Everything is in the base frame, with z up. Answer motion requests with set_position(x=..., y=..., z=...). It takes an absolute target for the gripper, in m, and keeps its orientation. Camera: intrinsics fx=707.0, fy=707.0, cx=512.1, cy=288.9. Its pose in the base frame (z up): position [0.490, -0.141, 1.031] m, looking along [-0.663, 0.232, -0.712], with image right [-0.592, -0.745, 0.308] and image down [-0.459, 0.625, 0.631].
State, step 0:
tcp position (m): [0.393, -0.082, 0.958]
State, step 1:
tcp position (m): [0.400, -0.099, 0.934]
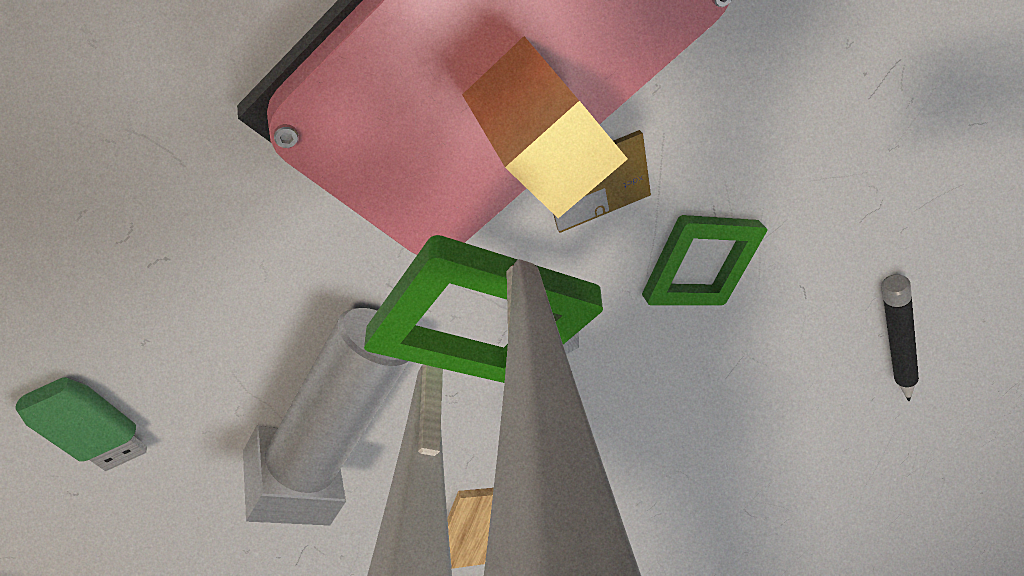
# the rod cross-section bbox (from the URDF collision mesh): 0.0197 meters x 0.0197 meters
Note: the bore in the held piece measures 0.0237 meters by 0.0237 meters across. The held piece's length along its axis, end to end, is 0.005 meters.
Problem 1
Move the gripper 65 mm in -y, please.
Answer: set_position(x=0.400, y=-0.164, z=0.934)
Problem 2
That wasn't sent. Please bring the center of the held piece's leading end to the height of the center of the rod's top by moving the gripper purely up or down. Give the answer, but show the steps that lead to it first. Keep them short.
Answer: Now at [0.400, -0.099, 0.934]
Move by [0.000, 0.000, -0.018]
x: 0.400 + 0.000 = 0.400
y: -0.099 + 0.000 = -0.099
z: 0.934 - 0.018 = 0.916
So: set_position(x=0.400, y=-0.099, z=0.916)
